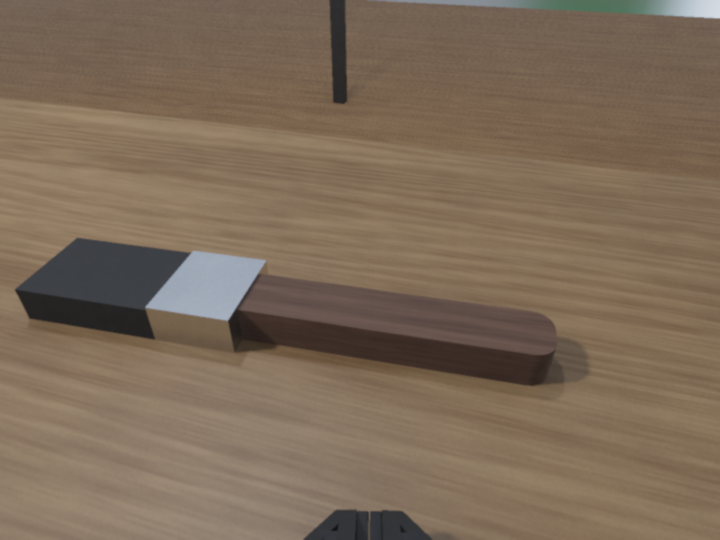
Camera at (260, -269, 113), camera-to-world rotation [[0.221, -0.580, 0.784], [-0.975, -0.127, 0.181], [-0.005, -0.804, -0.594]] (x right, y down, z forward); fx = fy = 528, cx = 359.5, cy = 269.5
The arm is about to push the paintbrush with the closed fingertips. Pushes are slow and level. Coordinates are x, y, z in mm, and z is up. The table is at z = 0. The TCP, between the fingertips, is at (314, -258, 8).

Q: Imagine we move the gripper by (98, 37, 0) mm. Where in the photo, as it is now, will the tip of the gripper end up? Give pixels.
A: (326, 242)

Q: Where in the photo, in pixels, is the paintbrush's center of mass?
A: (255, 305)

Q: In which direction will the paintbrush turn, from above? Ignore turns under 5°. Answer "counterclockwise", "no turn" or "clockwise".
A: counterclockwise

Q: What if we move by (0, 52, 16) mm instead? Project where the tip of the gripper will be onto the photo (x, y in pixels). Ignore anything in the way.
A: (117, 428)
